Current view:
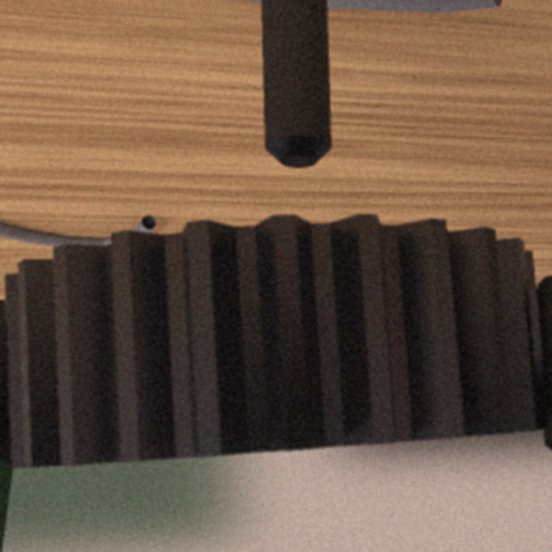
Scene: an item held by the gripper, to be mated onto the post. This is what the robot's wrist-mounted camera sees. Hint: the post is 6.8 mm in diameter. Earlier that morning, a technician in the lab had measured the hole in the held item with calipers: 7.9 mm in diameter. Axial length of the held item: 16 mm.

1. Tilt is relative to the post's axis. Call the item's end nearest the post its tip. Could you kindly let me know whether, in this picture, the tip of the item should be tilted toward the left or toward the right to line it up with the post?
The tip should be tilted toward the right.

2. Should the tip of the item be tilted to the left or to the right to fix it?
The tip should be tilted to the right.

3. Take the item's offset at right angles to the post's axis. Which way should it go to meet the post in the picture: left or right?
Right

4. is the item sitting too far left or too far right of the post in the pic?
too far left

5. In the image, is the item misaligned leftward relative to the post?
Yes
